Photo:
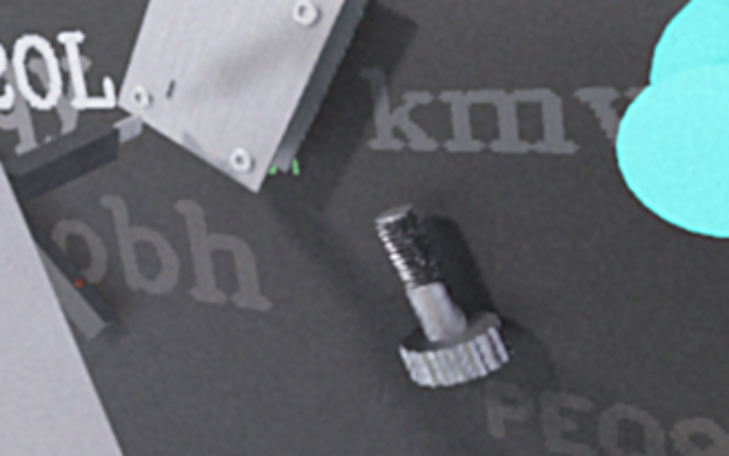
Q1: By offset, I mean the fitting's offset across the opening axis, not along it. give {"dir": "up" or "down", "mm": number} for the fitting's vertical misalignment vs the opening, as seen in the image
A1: {"dir": "down", "mm": 3}
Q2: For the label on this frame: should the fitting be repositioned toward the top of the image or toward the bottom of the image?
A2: Top
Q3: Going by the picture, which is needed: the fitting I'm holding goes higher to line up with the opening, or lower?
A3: higher
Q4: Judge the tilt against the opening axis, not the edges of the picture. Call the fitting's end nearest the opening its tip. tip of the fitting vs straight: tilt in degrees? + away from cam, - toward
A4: +2.6°
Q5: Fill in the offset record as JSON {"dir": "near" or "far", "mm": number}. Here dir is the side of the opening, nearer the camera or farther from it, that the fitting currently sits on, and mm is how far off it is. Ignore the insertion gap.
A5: {"dir": "far", "mm": 4}
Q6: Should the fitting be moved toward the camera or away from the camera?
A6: toward the camera
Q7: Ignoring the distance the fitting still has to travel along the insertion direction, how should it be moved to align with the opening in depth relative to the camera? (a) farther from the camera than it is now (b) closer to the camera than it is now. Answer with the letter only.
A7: b
